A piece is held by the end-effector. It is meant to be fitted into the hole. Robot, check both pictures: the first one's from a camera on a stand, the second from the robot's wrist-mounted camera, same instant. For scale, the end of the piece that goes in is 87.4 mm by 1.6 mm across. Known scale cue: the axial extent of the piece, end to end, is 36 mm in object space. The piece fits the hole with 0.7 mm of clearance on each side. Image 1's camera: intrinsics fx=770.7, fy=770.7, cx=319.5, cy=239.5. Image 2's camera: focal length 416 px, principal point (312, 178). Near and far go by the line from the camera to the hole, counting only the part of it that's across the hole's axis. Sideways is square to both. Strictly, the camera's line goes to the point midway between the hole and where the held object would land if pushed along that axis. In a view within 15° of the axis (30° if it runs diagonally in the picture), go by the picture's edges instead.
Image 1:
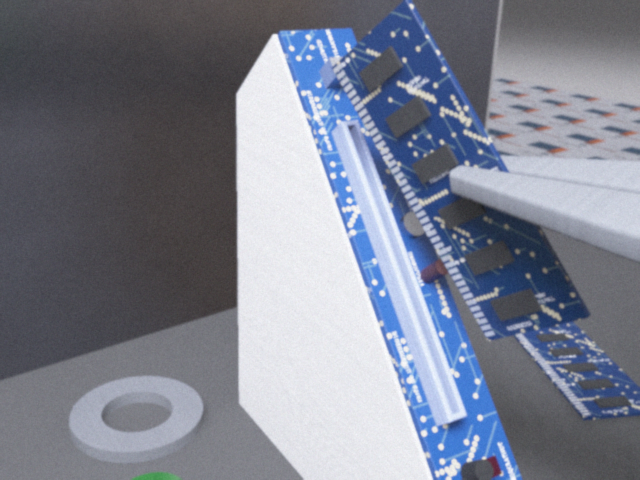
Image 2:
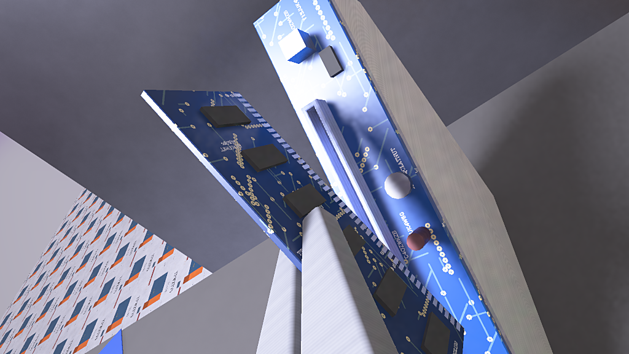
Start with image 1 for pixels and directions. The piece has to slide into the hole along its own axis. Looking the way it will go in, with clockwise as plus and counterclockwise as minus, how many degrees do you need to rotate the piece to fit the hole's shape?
+17°
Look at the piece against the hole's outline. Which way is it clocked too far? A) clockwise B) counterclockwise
B
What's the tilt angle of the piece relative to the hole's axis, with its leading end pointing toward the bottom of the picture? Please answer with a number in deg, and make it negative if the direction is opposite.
-7
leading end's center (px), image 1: (411, 203)
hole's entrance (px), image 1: (401, 262)
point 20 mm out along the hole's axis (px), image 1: (439, 236)
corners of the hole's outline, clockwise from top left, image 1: (348, 127), (356, 126), (460, 408), (451, 411)
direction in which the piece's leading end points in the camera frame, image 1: [-0.47, 0.26, 0.84]
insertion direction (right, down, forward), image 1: [-0.41, 0.36, 0.84]
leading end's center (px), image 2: (343, 205)
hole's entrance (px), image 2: (374, 241)
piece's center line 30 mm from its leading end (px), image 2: (298, 240)
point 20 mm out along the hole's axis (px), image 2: (348, 259)
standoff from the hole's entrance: 12 mm
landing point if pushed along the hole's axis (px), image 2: (359, 199)
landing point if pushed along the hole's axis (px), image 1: (390, 219)
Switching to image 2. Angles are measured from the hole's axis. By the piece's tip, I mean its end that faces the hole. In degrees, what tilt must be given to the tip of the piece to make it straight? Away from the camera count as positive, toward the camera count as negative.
-2°
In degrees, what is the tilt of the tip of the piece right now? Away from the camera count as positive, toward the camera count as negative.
+2°
